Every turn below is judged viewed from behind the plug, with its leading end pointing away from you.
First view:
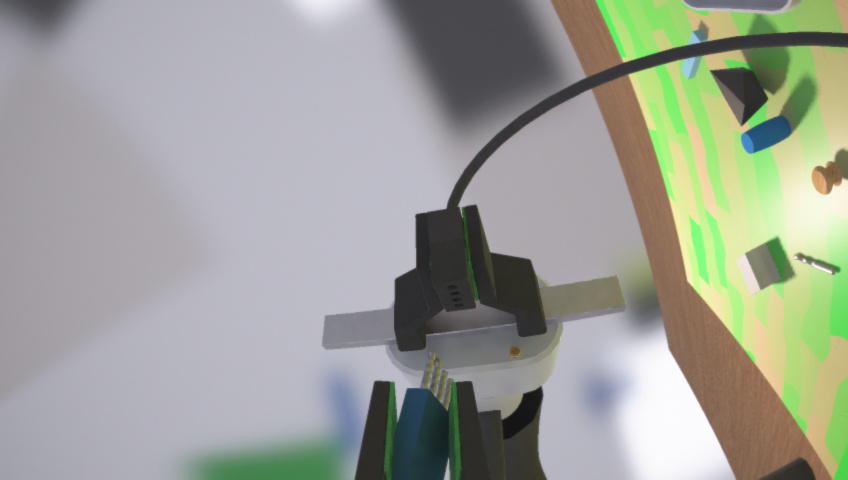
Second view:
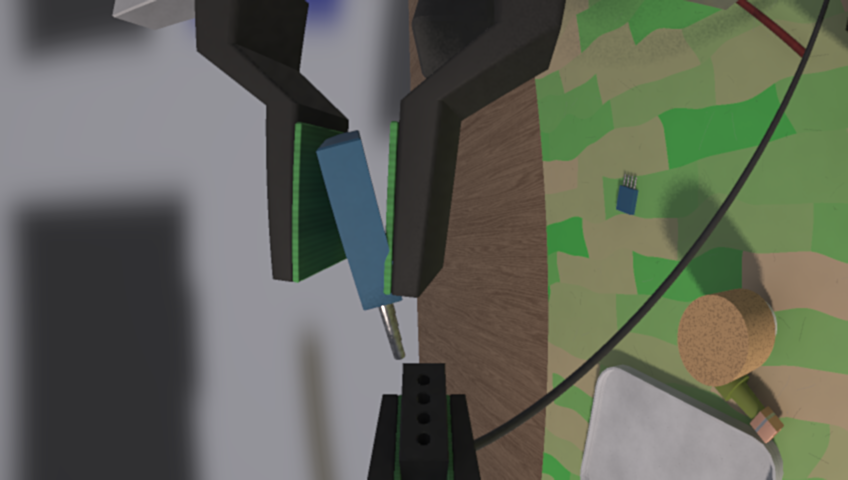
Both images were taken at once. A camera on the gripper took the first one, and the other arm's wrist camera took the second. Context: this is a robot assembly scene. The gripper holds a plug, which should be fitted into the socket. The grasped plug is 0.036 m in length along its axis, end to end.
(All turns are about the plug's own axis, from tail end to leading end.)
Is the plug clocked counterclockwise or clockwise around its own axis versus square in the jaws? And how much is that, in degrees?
Counterclockwise, 23°
